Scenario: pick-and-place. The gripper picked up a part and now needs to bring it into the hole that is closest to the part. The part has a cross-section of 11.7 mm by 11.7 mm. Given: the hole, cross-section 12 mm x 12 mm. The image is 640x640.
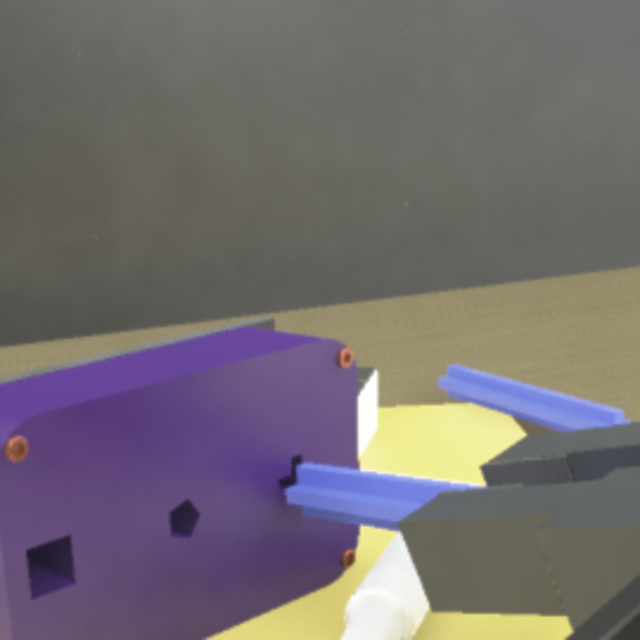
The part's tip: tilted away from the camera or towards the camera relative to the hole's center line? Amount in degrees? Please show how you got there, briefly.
If it were straight, the part would be seen about 49° from end-on
It's seen about 46° from end-on
Its rear end leans 49 - 46 = 3° towards the camera, so its tip points away from the camera
Final answer: away, 3 degrees
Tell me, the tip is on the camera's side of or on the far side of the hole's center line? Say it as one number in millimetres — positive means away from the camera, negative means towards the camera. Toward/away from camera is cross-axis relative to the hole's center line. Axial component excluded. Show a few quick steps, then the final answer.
Tip at (304, 489), hole at (297, 480)
Gap along the axis ≈ 2.3 mm
Pushed straight in, it lands at (297, 486)
Its miss has a component of 1.9 px away from the camera
Scale that way ≈ 2.86 px/mm
Offset = 1.9 / 2.86 = 0.7 mm
Final answer: 0.7
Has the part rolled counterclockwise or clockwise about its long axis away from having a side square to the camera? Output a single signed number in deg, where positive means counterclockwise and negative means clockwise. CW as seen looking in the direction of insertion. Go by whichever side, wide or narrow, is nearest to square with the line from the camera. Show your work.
Across its tip, its midline runs from (301, 464) to (307, 512)
Square to the camera, that would run from (308, 464) to (300, 513)
So it's rolled about 23° counterclockwise
Final answer: 23
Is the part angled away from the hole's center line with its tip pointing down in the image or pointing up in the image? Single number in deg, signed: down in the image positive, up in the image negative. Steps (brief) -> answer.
Tip at (304, 489)
30 mm back along its center line: (405, 504)
If it were straight, that would be at (406, 518)
The difference has a component of 12.9 px up in the image
At about 4.69 px/mm, that's 12.9 / 4.69 = 2.8 mm
Its rear end leans asin(2.8 / 30) = 5° that way, so its tip points down in the image
Final answer: 5
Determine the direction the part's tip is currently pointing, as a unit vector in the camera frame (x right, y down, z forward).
[-0.59, -0.11, 0.80]
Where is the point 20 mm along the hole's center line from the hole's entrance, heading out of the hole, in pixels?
(362, 498)
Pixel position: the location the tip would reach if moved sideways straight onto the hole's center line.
(304, 482)
